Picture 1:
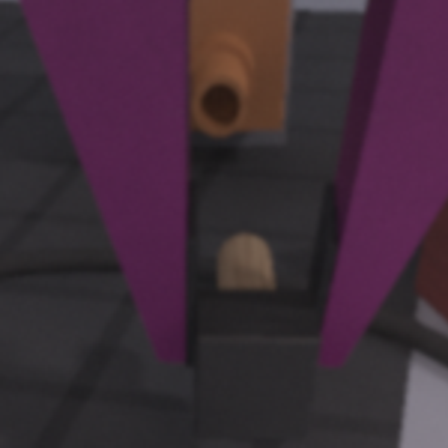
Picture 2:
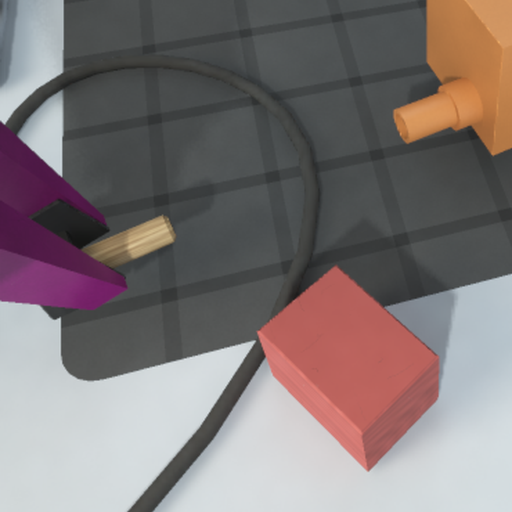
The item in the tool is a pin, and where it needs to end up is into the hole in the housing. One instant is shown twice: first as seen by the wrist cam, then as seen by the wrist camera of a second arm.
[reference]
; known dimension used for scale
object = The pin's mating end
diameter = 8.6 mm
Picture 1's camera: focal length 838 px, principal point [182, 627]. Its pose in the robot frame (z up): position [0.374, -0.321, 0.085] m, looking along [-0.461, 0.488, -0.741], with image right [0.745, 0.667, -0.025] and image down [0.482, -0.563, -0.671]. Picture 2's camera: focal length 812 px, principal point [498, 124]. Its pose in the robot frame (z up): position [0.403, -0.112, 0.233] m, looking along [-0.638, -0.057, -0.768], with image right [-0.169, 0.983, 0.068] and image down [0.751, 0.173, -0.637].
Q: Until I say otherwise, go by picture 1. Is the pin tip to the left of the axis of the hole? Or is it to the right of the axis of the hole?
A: right
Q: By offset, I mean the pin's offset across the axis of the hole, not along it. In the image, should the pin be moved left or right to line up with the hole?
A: Left
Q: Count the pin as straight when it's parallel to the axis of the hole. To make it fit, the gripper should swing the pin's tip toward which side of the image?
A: Right
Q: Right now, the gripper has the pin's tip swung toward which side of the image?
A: Left
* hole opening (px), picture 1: [219, 106]
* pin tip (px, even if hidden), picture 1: [243, 258]
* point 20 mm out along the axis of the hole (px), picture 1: [219, 137]
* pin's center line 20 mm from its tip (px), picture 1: [248, 322]
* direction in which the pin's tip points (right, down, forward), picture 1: [0.01, -0.76, 0.65]
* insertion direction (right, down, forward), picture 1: [0.04, -0.74, 0.67]
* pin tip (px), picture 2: [172, 227]
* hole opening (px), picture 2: [401, 126]
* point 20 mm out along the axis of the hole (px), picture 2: [344, 148]
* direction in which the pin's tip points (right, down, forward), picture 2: [0.85, -0.38, 0.36]
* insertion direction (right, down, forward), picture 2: [0.86, -0.35, 0.36]
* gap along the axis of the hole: 7.6 cm
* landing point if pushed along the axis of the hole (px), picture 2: [407, 135]
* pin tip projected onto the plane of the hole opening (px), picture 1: [239, 105]
